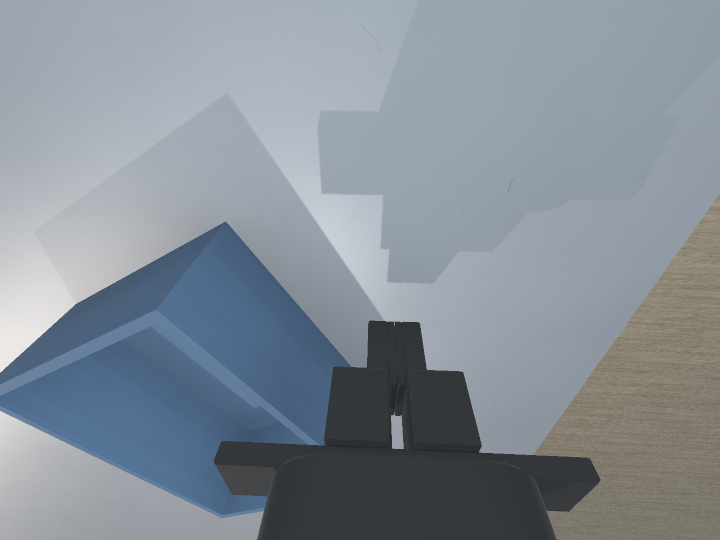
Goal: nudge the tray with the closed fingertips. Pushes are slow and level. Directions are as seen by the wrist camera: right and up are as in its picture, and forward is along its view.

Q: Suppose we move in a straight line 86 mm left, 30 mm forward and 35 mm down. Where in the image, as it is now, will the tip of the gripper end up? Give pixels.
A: [213, 394]

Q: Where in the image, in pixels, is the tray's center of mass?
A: [228, 384]

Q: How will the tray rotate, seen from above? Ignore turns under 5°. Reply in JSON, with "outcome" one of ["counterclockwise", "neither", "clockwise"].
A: {"outcome": "neither"}
